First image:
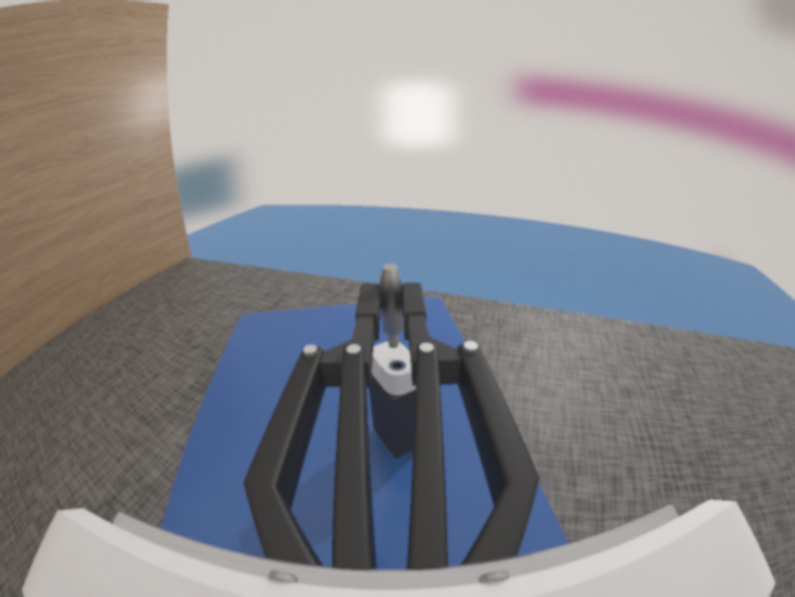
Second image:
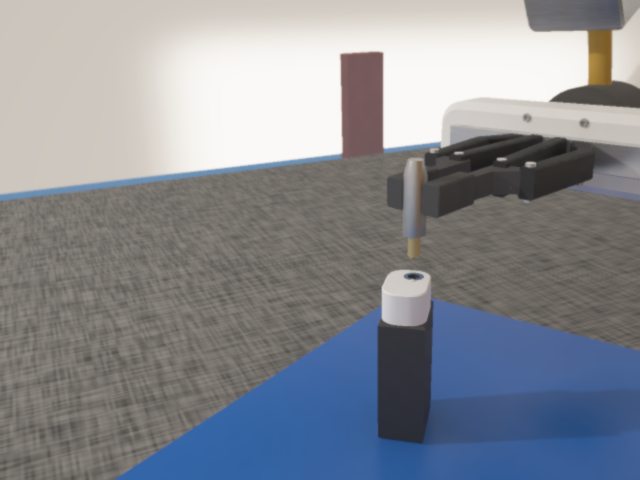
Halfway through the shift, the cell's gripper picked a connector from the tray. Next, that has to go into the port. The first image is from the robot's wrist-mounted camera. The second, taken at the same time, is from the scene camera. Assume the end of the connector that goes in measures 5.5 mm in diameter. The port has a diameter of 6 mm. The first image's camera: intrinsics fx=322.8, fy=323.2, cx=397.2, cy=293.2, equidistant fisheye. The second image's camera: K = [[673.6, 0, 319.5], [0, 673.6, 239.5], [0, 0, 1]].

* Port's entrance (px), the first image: (397, 365)
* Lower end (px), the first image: (393, 346)
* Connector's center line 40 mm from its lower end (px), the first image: (390, 277)
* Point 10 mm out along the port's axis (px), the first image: (396, 350)
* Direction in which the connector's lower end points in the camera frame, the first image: [0.03, 0.88, 0.46]
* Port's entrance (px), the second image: (413, 276)
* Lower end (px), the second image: (413, 257)
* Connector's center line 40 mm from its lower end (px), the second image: (415, 171)
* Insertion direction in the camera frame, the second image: [0.03, 0.94, 0.33]
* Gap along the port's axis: 10.9 mm
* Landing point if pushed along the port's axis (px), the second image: (413, 279)
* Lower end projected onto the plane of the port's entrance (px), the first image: (394, 362)
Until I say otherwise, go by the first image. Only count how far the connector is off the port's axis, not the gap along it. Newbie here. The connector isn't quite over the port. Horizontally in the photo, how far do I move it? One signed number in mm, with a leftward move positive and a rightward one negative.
-1.7 mm
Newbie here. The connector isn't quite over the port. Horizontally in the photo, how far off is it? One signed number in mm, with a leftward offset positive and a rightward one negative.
+1.7 mm
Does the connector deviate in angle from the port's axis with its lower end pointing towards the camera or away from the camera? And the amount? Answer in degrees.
0 degrees
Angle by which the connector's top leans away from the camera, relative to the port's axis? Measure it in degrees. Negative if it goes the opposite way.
0
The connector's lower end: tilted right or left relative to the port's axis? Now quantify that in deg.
0 degrees
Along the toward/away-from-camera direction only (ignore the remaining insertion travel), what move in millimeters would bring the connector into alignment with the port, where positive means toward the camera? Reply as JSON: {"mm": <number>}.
{"mm": 2.6}
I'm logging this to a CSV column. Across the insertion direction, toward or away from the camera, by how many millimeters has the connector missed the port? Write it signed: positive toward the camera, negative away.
-2.6
